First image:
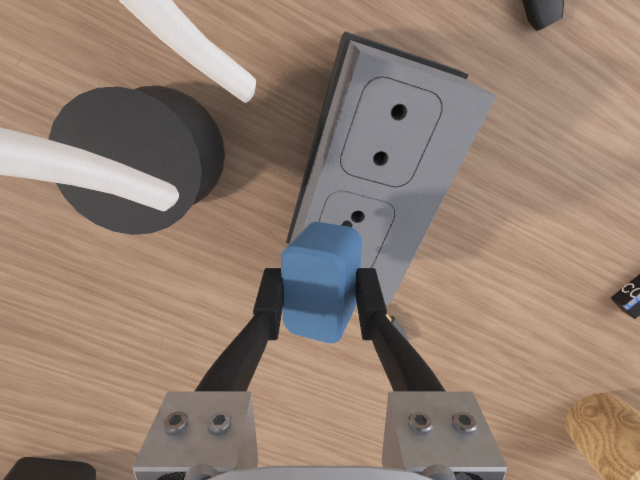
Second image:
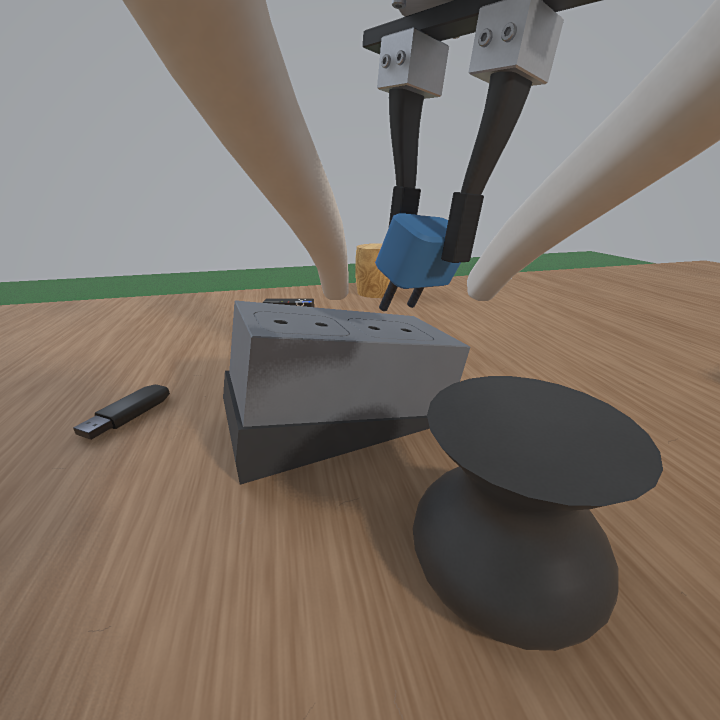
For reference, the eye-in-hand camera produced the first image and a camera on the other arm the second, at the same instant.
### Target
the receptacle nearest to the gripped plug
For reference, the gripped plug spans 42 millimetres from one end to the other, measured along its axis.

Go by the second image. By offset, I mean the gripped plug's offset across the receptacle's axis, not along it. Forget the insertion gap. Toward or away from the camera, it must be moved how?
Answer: Away from the camera
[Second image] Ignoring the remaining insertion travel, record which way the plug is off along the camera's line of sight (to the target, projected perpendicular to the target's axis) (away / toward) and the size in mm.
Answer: Toward, 3 mm
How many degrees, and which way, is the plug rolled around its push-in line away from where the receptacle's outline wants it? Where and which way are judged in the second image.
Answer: 16.4° counterclockwise.
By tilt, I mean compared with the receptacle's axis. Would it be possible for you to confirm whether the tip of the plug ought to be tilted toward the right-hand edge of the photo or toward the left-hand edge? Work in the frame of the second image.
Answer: It ought to be tilted toward the right-hand edge.
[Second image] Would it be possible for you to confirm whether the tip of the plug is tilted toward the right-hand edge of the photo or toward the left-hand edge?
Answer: It is tilted toward the left-hand edge.
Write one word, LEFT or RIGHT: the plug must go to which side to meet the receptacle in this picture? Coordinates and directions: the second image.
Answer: LEFT
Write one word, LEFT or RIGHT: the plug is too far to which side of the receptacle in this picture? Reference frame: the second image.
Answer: RIGHT
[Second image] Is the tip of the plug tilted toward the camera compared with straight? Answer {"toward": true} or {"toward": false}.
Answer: {"toward": false}
